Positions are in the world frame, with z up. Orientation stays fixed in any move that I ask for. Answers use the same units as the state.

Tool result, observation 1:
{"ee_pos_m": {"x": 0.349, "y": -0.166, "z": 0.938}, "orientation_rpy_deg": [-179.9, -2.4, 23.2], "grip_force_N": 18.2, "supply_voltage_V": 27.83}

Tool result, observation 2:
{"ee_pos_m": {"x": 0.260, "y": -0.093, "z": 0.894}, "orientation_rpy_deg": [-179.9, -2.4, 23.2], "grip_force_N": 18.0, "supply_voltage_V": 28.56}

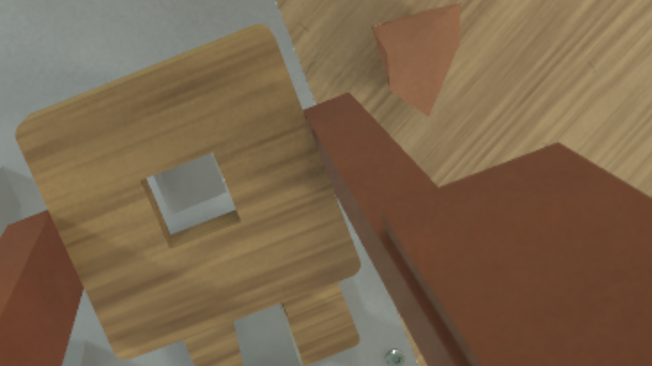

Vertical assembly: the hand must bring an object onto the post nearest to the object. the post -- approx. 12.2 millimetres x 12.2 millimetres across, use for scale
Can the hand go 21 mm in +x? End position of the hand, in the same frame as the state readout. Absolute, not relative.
{"x": 0.281, "y": -0.093, "z": 0.894}
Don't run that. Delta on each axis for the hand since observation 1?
{"x": -0.089, "y": 0.073, "z": -0.044}
